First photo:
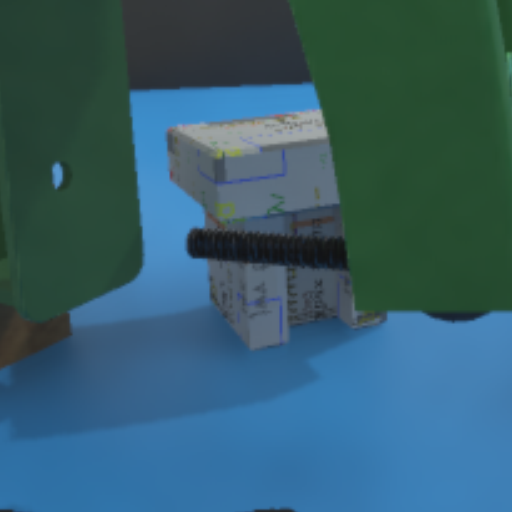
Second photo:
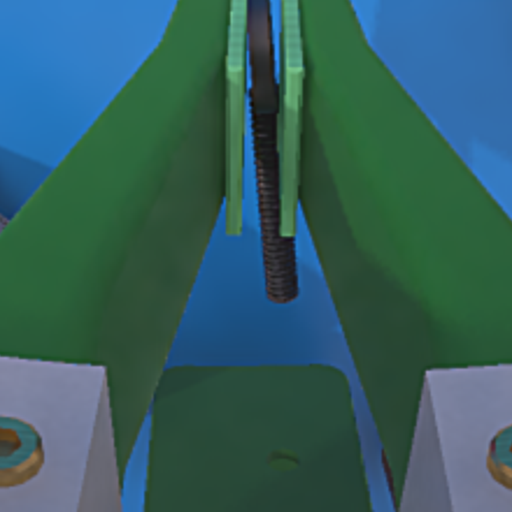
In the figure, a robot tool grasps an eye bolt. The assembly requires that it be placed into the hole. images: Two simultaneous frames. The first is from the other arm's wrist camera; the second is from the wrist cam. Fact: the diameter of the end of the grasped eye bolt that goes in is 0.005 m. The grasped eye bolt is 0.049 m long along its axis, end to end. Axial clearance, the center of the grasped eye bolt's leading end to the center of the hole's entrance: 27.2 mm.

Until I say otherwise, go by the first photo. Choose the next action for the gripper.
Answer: Tilt the eye bolt's rear end 5° toward the viewer, pivoting on its tip. Shift the eye bolt 9 mm toward the top of the picture and 3 mm toward the viewer. Then push it straight in.
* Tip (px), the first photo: (193, 242)
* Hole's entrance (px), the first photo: (61, 176)
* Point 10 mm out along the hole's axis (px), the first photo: (103, 179)
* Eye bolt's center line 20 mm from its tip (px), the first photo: (314, 251)
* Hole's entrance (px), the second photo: (283, 459)
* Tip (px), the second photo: (282, 295)
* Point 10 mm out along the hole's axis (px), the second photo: (285, 416)
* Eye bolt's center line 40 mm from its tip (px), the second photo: (262, 54)
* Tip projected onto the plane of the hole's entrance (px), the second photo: (278, 422)
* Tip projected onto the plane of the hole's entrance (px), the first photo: (68, 225)
